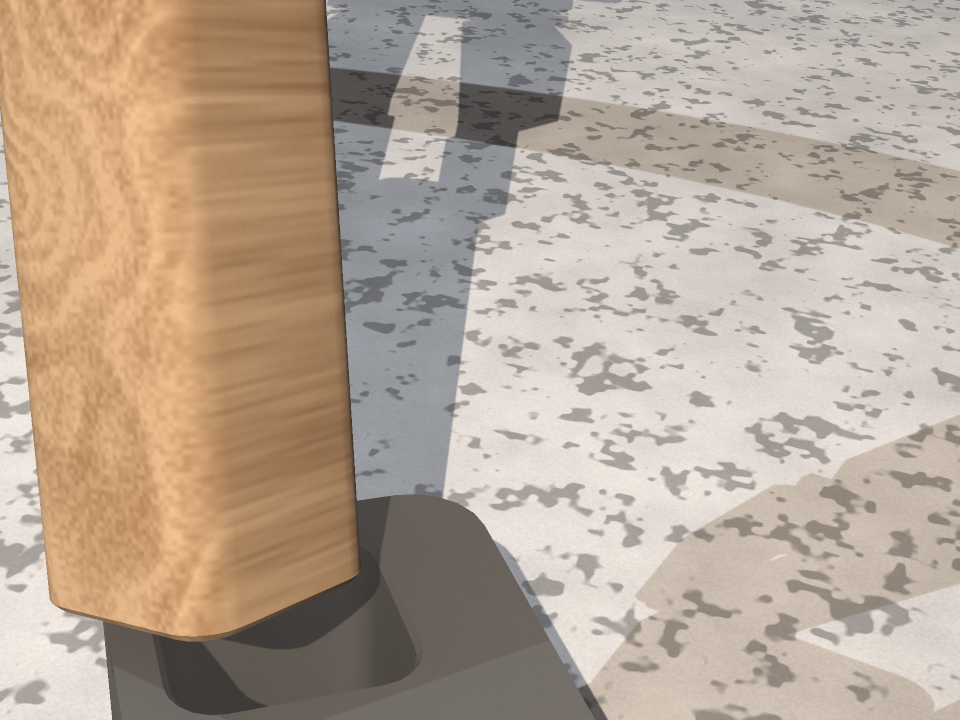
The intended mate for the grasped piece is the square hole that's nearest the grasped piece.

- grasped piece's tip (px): x=208, y=590
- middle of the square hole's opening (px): x=280, y=616
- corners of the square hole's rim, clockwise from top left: x=144, y=564, x=365, y=531, x=428, y=672, x=177, y=718
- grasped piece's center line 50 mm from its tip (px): x=181, y=255
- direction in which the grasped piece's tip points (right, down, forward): [0.05, 0.98, 0.17]
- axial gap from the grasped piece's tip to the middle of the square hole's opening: 7.4 mm
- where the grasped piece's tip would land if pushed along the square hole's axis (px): x=210, y=629
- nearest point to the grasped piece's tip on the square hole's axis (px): x=279, y=577
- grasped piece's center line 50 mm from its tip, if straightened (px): x=193, y=287

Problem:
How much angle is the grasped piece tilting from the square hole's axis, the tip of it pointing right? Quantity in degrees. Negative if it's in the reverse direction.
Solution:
2

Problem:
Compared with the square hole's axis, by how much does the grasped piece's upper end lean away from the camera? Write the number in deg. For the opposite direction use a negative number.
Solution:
19

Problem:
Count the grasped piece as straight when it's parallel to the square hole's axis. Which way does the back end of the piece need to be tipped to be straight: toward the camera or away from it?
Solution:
The back end needs to be tipped toward the camera.

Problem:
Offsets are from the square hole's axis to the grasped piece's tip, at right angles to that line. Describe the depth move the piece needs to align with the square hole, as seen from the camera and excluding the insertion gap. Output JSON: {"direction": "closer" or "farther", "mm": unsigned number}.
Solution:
{"direction": "farther", "mm": 2.1}
